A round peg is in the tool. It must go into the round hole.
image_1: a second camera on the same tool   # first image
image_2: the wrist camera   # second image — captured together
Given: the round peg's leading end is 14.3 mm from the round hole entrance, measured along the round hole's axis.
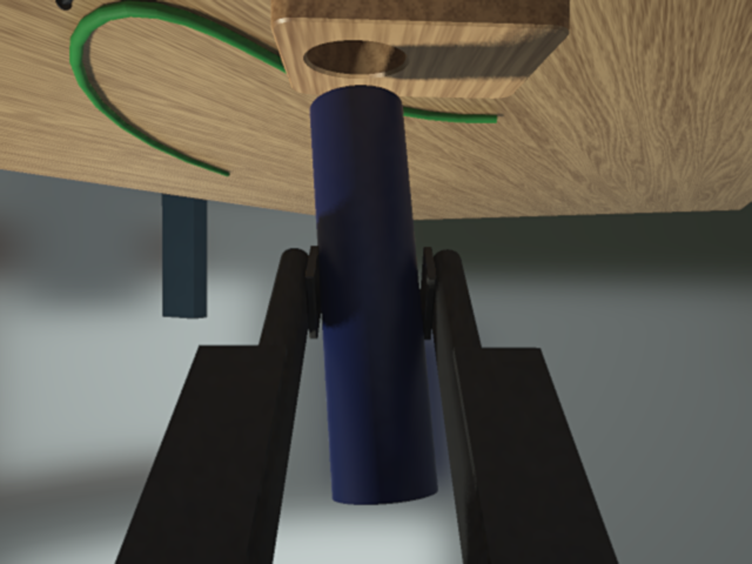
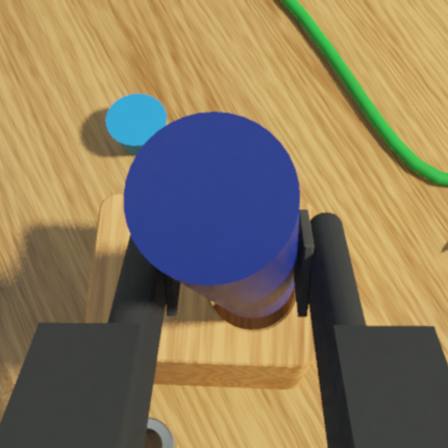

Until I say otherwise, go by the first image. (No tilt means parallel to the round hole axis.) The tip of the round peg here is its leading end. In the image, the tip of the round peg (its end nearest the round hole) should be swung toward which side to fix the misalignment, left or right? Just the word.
right
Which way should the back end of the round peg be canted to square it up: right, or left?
It should be canted left.
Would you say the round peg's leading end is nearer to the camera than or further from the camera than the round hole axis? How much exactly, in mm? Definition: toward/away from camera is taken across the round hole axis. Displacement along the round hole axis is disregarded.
1 mm nearer
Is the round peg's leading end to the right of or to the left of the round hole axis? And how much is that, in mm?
0 mm
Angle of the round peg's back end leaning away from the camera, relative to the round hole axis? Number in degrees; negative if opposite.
-13
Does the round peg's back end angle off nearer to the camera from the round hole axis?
yes
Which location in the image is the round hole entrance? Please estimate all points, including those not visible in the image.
(356, 61)
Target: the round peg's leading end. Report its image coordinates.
(356, 109)
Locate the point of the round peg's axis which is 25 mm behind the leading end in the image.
(362, 190)
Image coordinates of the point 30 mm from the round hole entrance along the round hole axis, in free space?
(355, 163)
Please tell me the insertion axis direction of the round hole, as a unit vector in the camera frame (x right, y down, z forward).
[0.01, -1.00, -0.03]
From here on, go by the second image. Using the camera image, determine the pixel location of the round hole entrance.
(251, 287)
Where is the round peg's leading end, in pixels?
(252, 275)
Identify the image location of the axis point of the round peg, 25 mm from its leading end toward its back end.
(247, 265)
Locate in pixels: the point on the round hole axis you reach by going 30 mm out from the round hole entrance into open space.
(254, 256)
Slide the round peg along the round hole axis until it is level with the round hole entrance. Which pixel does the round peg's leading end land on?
(251, 288)
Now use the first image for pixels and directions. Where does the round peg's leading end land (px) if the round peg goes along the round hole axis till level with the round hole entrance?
(356, 60)
